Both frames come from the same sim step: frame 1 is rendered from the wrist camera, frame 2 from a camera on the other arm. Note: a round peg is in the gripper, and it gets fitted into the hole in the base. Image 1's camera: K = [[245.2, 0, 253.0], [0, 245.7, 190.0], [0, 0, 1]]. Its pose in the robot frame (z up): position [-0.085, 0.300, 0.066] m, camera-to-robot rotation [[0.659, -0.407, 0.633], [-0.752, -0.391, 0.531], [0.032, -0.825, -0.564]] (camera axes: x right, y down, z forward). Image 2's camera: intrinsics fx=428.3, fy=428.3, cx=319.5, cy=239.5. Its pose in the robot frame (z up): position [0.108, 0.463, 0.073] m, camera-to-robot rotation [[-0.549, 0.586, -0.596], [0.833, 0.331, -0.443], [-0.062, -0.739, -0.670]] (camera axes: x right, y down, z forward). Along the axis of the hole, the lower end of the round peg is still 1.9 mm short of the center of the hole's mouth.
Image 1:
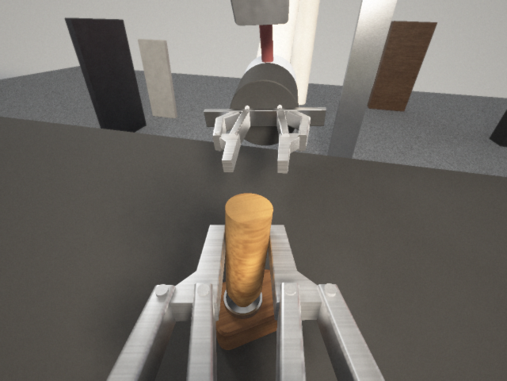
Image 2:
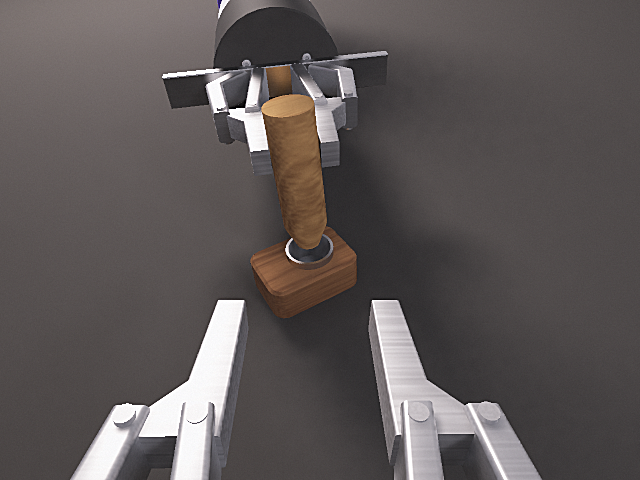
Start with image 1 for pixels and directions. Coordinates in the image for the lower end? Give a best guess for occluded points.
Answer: (243, 298)

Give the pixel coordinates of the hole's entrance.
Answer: (243, 296)

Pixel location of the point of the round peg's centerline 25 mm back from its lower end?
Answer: (244, 273)

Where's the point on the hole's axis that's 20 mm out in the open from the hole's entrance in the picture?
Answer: (243, 276)

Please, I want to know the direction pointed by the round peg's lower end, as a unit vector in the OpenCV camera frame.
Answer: [-0.06, 0.81, 0.58]

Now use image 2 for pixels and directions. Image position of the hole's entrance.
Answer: (309, 247)

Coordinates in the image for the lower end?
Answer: (308, 241)

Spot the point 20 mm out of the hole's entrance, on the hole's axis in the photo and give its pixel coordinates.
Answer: (306, 217)

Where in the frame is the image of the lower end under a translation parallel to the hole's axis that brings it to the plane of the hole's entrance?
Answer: (308, 244)

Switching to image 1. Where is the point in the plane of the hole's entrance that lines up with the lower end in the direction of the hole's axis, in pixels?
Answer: (243, 299)

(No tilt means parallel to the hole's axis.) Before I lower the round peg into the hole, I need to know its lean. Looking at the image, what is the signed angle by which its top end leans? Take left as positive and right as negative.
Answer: -2°

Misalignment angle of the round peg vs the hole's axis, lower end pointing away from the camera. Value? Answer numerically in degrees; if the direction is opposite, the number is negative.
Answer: 2

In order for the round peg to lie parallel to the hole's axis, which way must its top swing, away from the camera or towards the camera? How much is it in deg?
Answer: 2° away

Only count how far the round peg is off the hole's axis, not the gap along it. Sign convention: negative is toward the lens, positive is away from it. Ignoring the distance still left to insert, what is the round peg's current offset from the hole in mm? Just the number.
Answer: -2

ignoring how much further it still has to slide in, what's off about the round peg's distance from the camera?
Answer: it's too close

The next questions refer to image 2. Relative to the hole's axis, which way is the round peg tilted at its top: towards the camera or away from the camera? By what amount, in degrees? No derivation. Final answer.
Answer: 1° away
